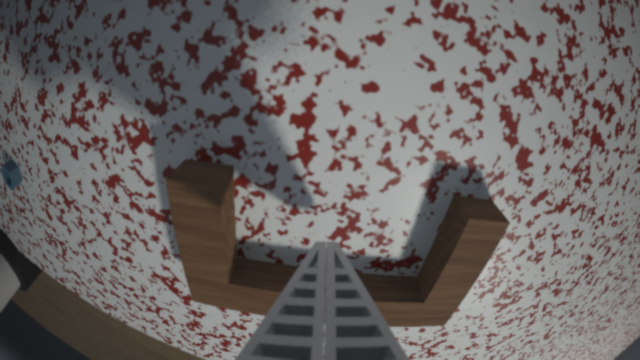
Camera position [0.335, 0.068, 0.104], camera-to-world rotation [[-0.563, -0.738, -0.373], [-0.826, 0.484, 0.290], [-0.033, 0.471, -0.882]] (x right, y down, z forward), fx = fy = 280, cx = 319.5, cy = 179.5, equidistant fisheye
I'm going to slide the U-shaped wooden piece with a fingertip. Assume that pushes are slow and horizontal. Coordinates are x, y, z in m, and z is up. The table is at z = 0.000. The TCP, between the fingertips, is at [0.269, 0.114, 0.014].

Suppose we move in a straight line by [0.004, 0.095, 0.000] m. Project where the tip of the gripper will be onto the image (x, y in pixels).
[188, 300]

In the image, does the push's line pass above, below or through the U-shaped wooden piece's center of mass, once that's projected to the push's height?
Above it

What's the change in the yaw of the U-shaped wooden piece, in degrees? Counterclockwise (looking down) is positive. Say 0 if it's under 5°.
15

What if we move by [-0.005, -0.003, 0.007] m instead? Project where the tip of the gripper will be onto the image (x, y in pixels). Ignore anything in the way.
[338, 261]
